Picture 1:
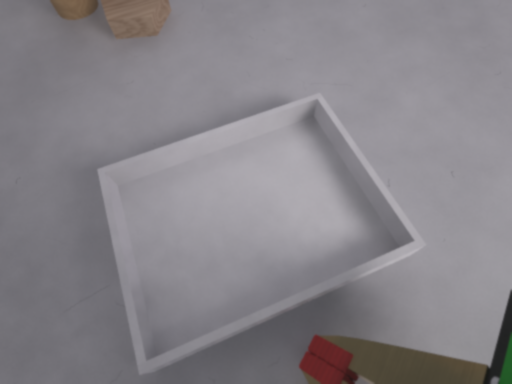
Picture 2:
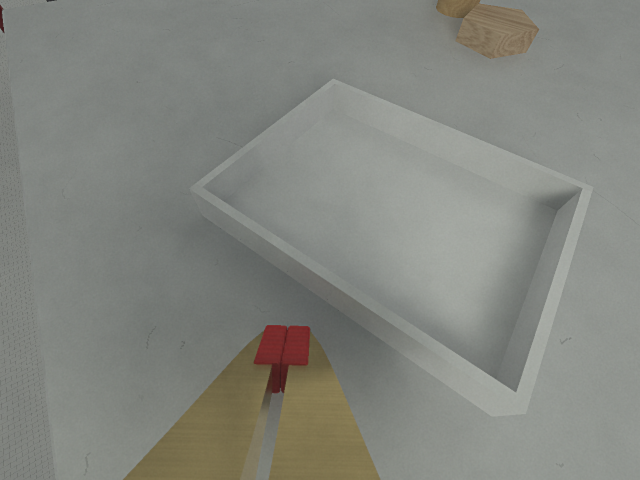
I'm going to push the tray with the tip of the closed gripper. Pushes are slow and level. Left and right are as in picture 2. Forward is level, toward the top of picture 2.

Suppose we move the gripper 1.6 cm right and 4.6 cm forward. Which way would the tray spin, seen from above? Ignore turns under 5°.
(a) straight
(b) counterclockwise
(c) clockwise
c

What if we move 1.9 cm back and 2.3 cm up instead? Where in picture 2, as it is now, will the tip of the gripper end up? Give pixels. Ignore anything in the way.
(278, 388)
